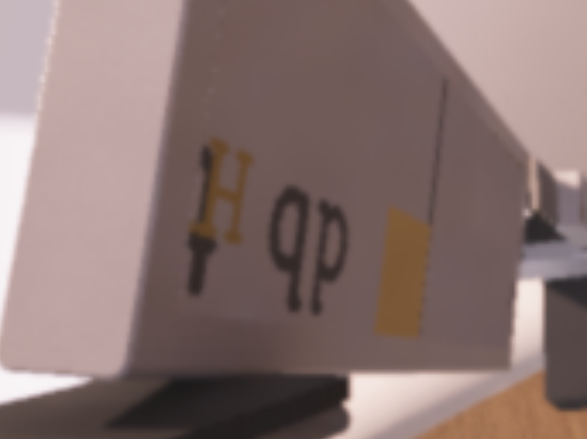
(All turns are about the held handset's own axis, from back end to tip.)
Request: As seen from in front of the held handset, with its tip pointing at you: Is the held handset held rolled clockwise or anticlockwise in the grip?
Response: anticlockwise
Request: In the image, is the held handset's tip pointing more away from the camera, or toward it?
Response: away
